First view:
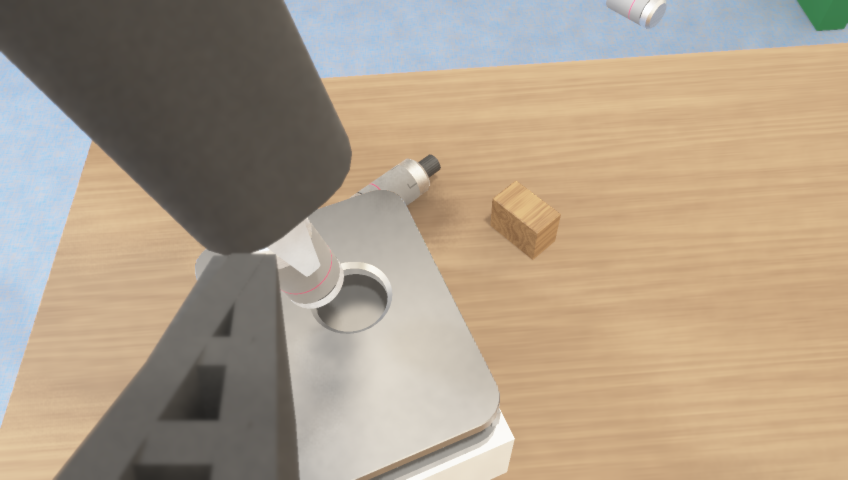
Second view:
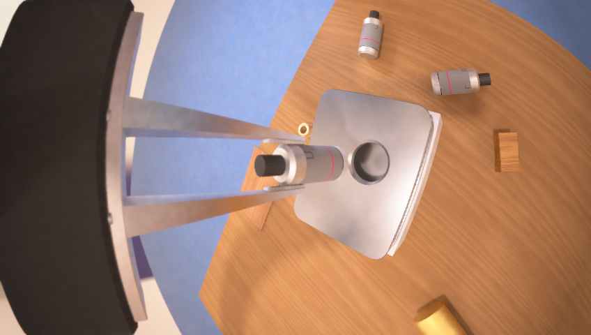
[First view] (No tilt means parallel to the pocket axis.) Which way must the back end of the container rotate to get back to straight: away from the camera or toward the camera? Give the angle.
Away from the camera, 5.4°
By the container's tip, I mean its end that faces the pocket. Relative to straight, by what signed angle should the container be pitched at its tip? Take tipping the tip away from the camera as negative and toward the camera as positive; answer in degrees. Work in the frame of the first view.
+5.4°
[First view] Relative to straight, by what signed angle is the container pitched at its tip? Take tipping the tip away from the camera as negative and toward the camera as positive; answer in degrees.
-5.4°
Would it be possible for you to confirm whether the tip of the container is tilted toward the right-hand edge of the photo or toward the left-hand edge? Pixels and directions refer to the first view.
It is tilted toward the right-hand edge.
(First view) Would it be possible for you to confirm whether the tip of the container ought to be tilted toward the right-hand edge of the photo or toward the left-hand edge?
It ought to be tilted toward the left-hand edge.
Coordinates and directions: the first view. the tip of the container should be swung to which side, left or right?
left
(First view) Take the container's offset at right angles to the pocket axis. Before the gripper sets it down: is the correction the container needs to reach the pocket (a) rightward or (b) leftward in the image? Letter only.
a
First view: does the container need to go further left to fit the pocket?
no
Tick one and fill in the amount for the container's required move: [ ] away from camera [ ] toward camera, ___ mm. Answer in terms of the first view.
Away from camera, 5.0 mm
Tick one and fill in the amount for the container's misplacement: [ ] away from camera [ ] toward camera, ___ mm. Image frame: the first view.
Toward camera, 5.0 mm
